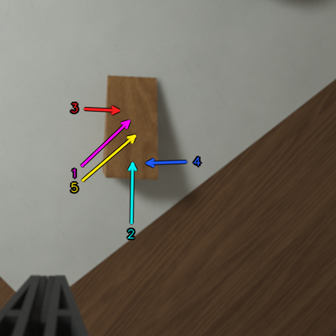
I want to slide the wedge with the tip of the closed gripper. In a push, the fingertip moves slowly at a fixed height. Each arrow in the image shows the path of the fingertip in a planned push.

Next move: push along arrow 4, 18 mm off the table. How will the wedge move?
It slides, and turns clockwise by about 15° (seen from above).
